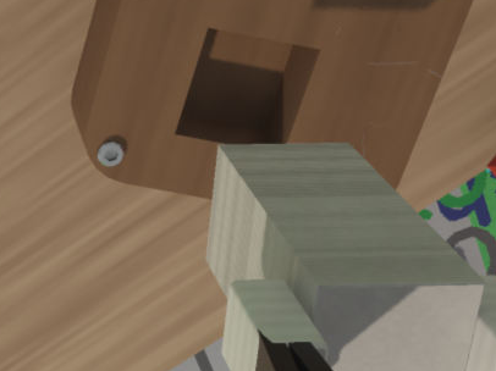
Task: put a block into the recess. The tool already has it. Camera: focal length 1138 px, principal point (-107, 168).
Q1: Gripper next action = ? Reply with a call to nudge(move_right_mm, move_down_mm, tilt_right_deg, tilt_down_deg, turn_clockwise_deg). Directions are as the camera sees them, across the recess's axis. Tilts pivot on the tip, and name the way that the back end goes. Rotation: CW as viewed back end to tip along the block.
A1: nudge(4.3, -5.2, -2, -1, 12)
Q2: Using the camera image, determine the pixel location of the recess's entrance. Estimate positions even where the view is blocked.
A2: (246, 92)
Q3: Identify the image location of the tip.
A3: (274, 201)
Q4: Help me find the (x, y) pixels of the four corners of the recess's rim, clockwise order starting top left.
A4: (208, 27), (320, 49), (282, 154), (174, 134)
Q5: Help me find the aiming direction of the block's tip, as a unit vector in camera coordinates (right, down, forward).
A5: [-0.01, -0.40, 0.92]
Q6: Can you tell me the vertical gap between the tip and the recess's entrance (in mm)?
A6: 35.0 mm
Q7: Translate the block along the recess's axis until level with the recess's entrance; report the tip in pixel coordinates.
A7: (218, 120)
